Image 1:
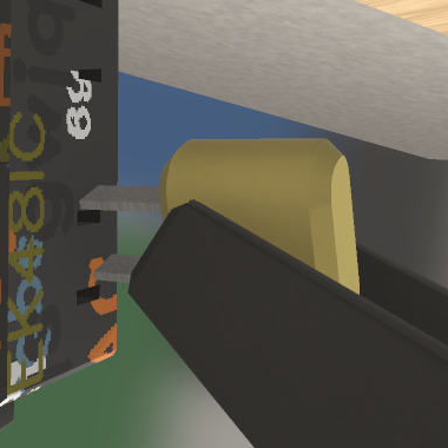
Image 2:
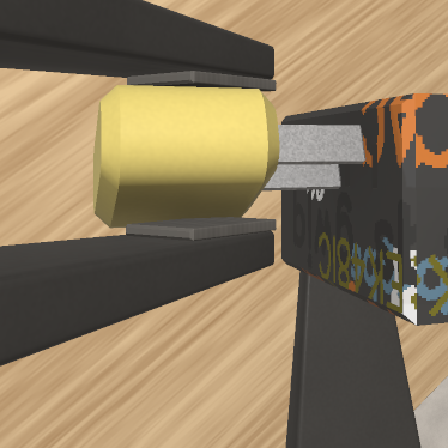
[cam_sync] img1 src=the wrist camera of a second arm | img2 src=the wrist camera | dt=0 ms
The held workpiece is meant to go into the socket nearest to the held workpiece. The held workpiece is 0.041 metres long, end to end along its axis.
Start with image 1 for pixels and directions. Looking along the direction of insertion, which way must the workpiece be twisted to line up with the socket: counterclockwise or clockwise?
clockwise
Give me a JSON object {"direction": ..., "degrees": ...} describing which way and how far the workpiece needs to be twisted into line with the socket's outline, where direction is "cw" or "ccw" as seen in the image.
{"direction": "cw", "degrees": 21.1}
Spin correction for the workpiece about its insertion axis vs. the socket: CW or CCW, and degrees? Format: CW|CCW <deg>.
CW 21.1
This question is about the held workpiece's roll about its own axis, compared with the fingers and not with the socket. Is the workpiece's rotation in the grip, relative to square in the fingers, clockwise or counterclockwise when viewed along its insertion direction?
Counterclockwise
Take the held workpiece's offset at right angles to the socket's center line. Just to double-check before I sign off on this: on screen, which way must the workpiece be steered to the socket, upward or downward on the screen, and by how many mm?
Downward, 3.9 mm
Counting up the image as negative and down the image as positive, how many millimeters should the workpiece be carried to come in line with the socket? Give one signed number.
+3.9 mm
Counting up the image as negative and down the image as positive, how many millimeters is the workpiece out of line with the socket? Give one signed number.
-3.9 mm
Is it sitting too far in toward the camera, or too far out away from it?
Too far out away from it
